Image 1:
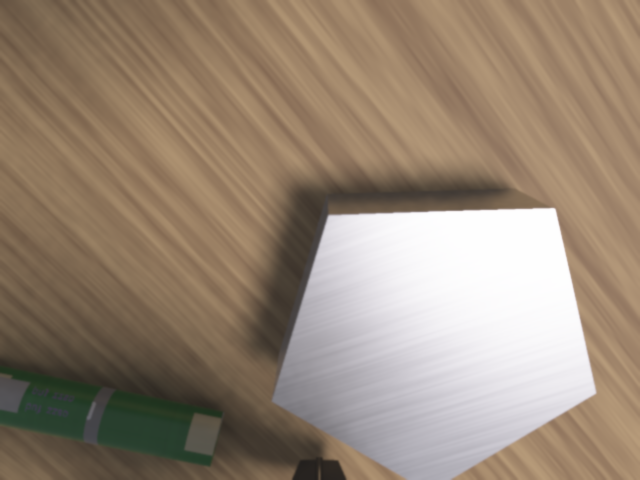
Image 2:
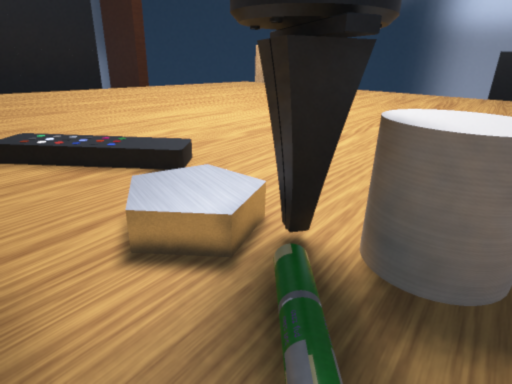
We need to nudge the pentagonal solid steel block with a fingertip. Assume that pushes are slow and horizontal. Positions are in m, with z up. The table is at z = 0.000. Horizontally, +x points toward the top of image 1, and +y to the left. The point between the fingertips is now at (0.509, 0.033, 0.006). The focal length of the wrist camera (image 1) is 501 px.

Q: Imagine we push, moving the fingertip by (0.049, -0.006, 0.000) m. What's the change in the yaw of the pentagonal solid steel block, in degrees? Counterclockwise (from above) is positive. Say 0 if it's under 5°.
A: -22

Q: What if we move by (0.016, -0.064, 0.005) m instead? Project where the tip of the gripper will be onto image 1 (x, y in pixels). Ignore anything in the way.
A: (535, 440)

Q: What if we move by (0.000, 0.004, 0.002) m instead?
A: (306, 475)
